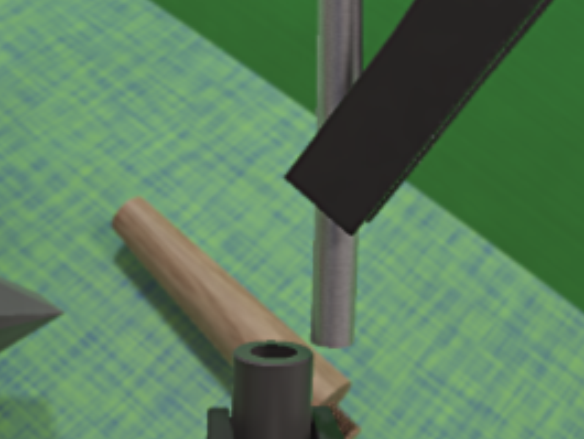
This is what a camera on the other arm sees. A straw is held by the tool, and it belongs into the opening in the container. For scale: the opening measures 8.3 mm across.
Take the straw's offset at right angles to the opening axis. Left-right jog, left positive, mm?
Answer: 10.1 mm

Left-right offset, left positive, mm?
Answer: -10.1 mm

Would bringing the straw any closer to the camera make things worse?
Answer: Yes

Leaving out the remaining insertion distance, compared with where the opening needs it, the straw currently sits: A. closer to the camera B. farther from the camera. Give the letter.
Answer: A

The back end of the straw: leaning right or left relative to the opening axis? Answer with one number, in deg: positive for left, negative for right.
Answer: 0

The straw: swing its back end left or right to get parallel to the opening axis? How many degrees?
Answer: 0°
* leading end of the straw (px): (332, 341)
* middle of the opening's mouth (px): (273, 351)
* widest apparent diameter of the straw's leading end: 44 px
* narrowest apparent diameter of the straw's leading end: 13 px
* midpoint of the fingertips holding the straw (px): (329, 199)
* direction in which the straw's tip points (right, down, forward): [0.00, 0.99, 0.16]
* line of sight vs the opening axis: 72°
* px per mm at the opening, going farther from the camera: 1.7
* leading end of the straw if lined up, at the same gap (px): (274, 336)
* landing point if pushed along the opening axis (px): (331, 357)
